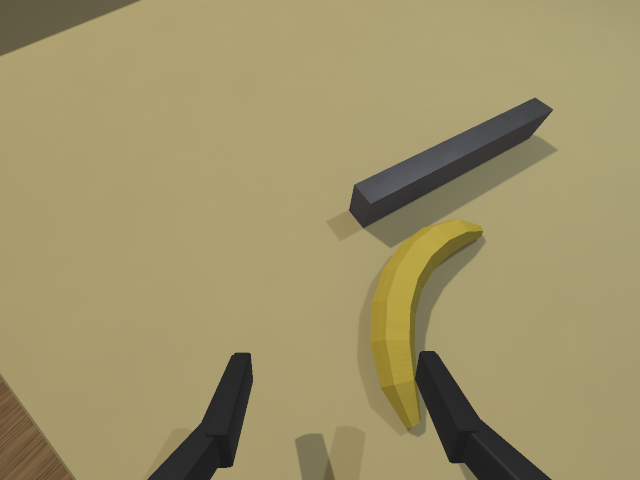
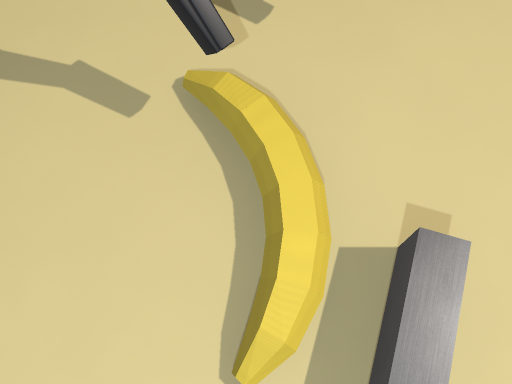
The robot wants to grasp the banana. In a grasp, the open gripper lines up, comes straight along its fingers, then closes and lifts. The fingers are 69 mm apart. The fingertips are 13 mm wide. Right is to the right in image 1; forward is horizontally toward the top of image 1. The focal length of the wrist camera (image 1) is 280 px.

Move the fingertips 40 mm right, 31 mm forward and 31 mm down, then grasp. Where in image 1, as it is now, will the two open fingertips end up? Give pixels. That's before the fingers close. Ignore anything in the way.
(339, 312) and (459, 311)

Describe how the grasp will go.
It's held firmly, and lifts cleanly.
